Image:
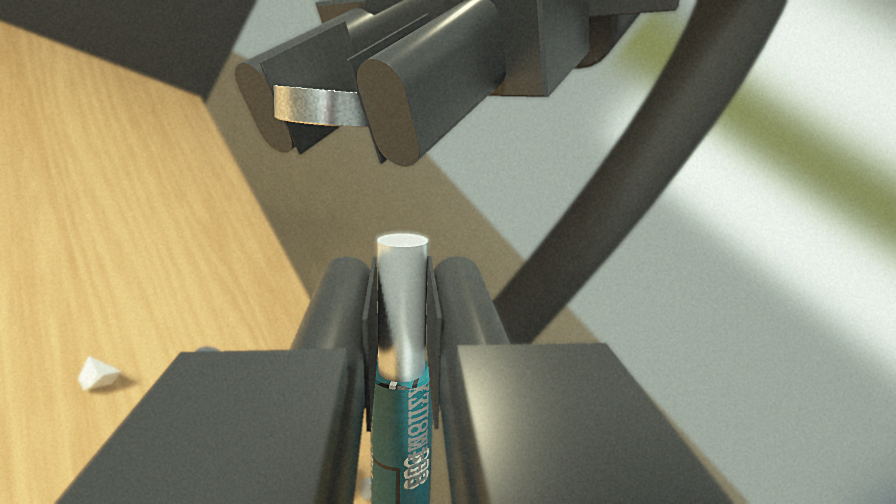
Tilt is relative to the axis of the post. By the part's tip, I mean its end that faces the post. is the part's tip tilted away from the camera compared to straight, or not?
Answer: yes
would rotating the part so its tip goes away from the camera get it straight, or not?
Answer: no
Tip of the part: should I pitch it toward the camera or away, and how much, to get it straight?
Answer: Toward, 2°
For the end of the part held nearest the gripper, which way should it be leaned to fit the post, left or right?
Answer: left
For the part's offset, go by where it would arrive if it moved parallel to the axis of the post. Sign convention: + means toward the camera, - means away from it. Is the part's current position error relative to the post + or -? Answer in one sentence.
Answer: The error is -.
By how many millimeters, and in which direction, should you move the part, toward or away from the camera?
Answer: 15 mm toward the camera
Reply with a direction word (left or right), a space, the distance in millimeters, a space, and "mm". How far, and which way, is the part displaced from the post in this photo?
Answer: left 16 mm
